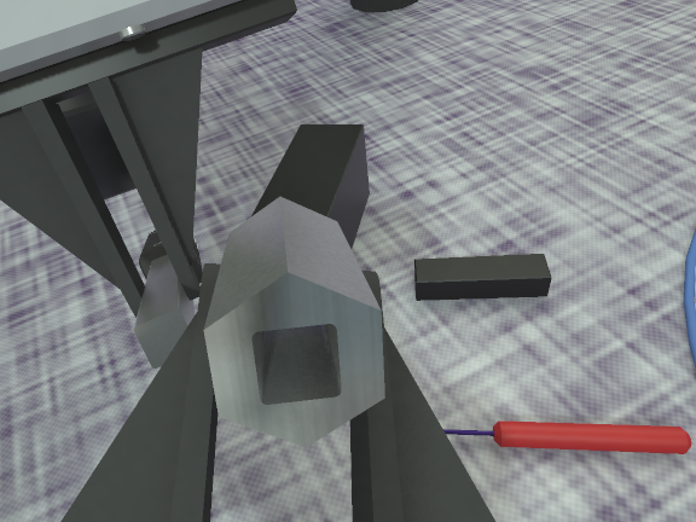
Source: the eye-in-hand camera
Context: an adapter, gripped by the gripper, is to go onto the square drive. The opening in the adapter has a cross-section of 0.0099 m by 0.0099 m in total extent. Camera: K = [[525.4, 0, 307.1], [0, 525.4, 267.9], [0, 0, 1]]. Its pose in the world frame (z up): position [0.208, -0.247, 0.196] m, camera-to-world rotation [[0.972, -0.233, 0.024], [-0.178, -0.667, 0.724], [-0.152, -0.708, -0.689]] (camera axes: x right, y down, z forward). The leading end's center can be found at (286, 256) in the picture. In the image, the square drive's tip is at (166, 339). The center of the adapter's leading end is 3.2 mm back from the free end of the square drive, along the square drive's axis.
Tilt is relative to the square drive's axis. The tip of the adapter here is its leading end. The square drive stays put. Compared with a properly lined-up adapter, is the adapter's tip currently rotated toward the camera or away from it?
The tip is rotated 4° toward the camera.
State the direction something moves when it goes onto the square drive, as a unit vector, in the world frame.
[-0.15, 0.87, -0.47]
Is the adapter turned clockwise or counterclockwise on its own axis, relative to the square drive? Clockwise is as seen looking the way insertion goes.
clockwise
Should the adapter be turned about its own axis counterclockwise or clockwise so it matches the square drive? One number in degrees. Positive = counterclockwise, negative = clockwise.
14
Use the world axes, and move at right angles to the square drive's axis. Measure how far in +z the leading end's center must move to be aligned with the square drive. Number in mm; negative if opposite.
-7
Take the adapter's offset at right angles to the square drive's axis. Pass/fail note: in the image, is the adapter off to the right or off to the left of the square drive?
Off to the right
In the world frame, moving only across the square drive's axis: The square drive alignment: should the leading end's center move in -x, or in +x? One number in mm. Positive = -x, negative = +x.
26
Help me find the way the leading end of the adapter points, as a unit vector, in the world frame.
[0.03, 0.92, -0.40]
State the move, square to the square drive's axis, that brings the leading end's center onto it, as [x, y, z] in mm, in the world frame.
[-26.0, -8.4, -7.2]
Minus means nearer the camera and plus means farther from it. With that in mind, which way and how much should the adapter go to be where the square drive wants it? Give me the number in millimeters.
+10 mm
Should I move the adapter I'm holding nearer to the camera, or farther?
I should move it farther.
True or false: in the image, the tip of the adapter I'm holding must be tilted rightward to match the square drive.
False
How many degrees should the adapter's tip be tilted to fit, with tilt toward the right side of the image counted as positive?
-11°
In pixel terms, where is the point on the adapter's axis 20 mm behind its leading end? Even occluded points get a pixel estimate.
(290, 296)
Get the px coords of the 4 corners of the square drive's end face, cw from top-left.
(132, 327), (179, 308), (198, 350), (153, 369)
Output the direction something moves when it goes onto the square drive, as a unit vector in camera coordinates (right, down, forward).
[-0.23, -0.21, 0.95]
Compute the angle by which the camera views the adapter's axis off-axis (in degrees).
18
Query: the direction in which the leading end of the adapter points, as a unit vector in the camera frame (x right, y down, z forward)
[-0.07, -0.33, 0.94]
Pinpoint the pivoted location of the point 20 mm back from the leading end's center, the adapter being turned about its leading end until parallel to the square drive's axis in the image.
(311, 281)
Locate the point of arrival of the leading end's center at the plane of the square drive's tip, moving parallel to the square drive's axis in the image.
(283, 253)
